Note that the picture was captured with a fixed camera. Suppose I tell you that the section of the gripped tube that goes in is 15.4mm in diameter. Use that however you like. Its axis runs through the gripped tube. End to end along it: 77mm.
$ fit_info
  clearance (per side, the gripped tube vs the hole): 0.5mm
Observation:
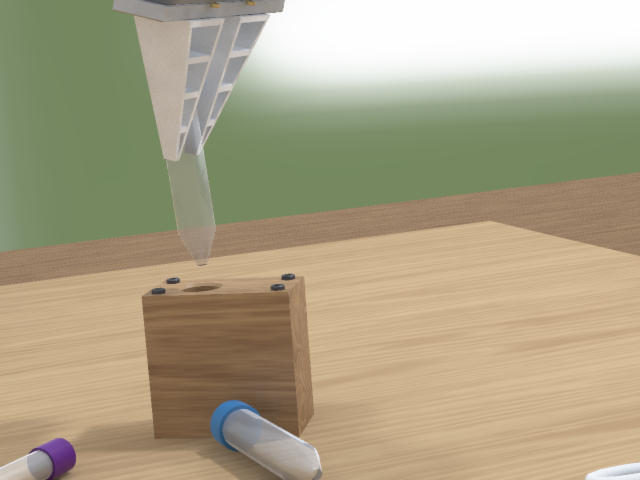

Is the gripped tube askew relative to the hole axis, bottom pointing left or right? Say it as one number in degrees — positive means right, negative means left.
4
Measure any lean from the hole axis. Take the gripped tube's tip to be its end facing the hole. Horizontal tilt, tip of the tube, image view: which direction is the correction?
Left
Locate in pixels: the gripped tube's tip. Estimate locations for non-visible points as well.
(202, 265)
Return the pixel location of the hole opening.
(200, 287)
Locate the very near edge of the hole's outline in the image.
(200, 291)
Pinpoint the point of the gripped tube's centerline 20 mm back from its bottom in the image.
(194, 216)
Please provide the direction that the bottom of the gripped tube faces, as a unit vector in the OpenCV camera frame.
[0.14, 0.98, 0.13]
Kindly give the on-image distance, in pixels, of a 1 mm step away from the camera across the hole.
0.5
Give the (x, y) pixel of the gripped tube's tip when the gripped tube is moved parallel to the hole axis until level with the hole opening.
(204, 287)
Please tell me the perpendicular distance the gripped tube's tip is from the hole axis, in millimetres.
2.7
